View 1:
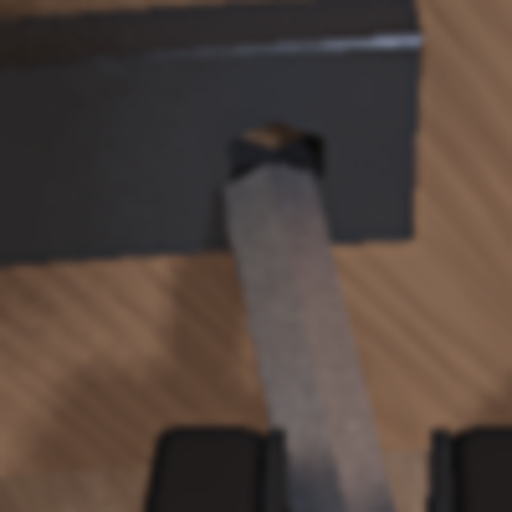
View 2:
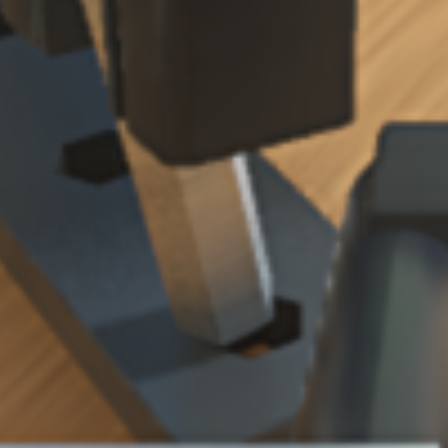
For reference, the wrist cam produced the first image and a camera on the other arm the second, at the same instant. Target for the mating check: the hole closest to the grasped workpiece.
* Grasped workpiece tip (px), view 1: x=267, y=190
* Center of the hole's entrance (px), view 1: x=277, y=160
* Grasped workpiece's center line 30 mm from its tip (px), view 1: x=330, y=467
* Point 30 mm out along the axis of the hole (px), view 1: x=295, y=413
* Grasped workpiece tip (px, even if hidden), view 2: x=225, y=308
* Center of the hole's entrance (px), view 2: x=252, y=323
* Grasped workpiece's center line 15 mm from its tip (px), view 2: x=197, y=197
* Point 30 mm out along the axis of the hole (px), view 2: x=222, y=47
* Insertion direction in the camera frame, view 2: [0.01, 0.81, 0.59]
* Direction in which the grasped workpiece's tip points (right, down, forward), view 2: [0.07, 0.68, 0.73]
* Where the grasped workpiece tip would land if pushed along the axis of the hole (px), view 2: x=227, y=325
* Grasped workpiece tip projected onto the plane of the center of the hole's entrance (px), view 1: x=266, y=175
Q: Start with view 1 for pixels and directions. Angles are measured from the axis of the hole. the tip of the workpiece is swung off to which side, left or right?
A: left
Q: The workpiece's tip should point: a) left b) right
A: b
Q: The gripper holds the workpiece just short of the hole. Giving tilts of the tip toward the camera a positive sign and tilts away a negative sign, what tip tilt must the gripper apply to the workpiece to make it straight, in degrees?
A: -8.8°
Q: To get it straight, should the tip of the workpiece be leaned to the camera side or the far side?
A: Lean it 8.8° to the far side.
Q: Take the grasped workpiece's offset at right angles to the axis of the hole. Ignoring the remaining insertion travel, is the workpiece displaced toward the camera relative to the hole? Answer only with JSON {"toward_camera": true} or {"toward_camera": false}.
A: {"toward_camera": false}
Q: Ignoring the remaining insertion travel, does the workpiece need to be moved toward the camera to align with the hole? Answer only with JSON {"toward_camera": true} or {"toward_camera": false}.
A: {"toward_camera": true}
